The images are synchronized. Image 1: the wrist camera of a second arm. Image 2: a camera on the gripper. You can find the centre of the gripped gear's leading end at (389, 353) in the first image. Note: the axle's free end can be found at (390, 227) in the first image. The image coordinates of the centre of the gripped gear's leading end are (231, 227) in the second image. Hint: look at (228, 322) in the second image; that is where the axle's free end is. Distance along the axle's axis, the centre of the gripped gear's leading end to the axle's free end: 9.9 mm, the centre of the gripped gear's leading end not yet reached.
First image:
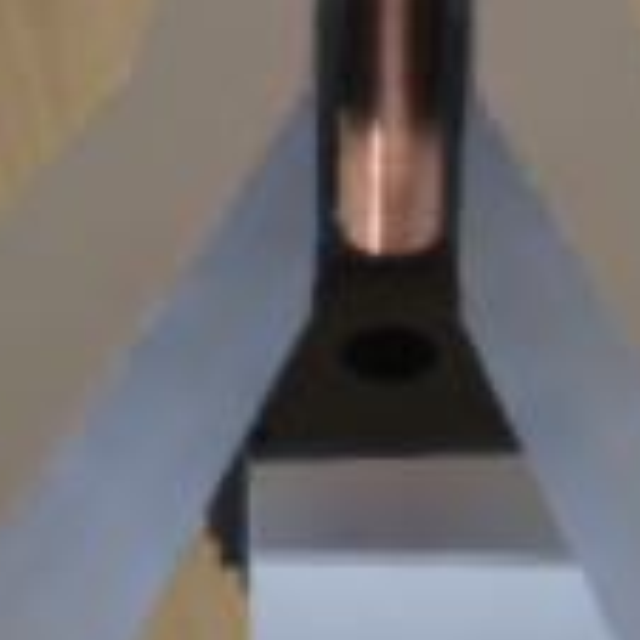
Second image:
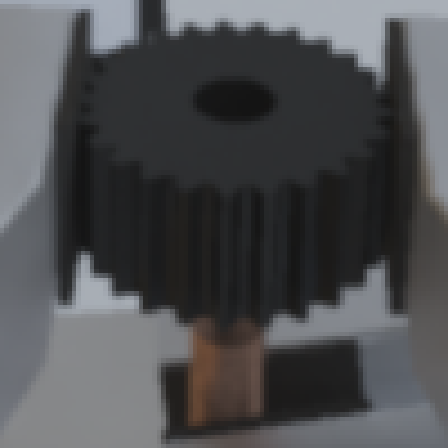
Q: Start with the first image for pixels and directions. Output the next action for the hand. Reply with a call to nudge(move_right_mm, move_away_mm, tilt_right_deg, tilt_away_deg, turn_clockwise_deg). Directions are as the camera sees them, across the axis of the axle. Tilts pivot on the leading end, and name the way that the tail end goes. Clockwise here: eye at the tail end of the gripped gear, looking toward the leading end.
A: nudge(0.0, 0.0, 0, 0, 0)
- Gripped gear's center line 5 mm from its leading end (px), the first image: (388, 415)
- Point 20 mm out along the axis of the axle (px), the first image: (387, 477)
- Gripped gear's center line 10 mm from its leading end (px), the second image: (233, 127)
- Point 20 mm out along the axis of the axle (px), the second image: (234, 127)
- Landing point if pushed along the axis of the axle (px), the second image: (228, 322)
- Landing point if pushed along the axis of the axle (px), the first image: (390, 227)
